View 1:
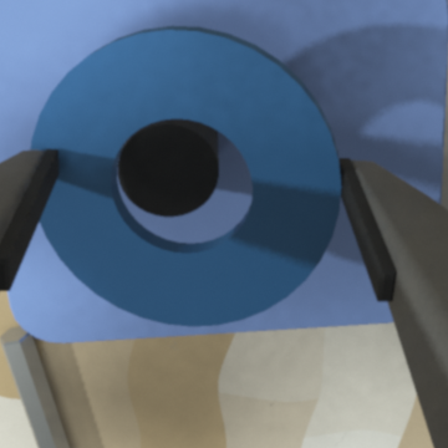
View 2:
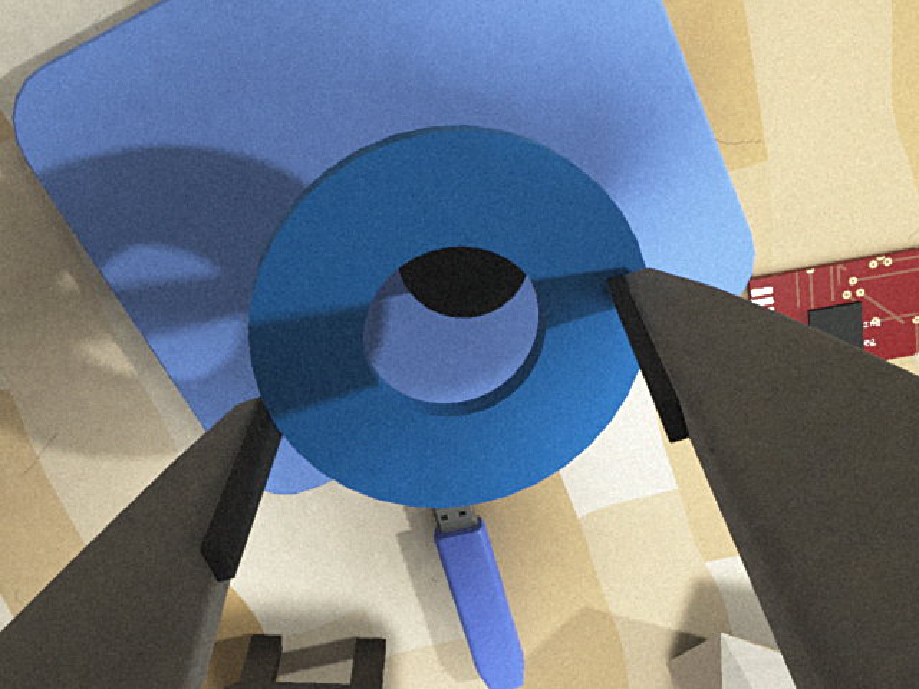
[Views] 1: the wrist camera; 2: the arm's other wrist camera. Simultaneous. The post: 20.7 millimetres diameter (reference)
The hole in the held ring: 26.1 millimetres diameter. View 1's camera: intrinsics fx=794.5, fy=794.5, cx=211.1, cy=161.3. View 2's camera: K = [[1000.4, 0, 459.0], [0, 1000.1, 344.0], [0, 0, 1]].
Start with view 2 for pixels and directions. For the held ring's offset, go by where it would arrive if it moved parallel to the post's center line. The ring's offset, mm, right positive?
-1.9 mm
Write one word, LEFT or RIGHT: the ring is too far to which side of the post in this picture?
LEFT
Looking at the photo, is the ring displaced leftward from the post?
Yes
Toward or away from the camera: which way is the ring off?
Away from the camera
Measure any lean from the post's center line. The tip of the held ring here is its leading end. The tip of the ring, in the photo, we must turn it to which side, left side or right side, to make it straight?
right
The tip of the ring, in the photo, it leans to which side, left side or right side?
left
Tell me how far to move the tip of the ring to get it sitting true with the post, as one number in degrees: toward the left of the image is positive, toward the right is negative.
-9.5°
